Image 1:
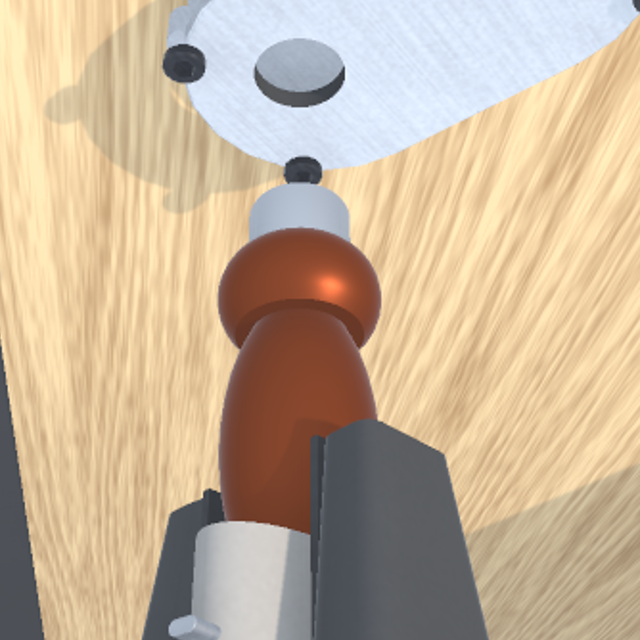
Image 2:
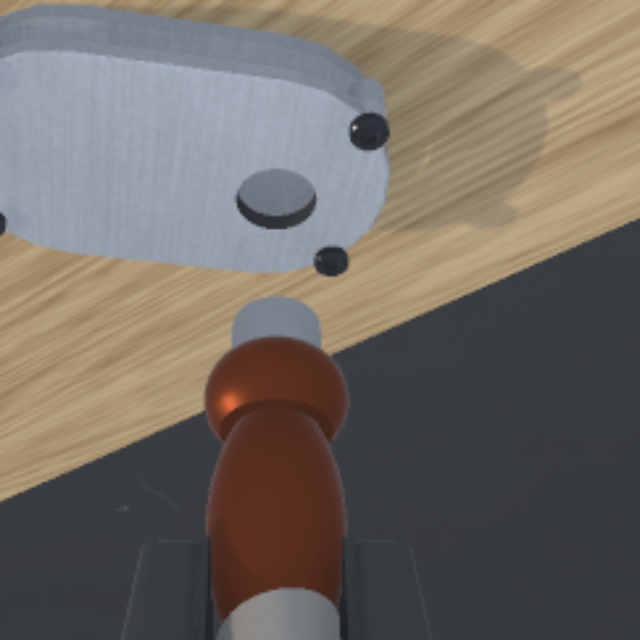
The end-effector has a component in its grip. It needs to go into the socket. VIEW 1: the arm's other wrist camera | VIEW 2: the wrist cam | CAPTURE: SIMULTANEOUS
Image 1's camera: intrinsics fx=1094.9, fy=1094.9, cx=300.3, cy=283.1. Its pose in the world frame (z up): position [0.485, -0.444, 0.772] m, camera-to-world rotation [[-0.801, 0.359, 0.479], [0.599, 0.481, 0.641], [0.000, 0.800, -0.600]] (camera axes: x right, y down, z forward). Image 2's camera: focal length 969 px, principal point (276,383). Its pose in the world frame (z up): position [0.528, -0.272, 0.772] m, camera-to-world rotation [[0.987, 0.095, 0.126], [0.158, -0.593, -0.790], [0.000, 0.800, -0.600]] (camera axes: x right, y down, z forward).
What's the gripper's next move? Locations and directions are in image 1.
It's lined up and straight, so guide it straight in.
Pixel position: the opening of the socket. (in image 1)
(299,74)
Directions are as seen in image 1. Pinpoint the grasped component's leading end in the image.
(299,214)
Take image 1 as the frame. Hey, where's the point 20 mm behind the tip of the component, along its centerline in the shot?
(299,360)
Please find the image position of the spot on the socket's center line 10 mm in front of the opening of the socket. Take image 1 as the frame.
(299,130)
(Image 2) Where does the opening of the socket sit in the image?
(276,200)
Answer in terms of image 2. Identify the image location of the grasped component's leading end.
(276,324)
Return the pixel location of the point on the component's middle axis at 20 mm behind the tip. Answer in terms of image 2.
(276,453)
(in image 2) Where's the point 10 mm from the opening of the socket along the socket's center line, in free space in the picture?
(276,249)
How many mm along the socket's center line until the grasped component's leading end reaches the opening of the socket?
23.6 mm
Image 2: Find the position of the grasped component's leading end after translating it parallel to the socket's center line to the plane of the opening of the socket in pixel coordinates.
(276,200)
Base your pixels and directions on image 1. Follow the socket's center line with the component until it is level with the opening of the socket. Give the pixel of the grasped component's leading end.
(299,74)
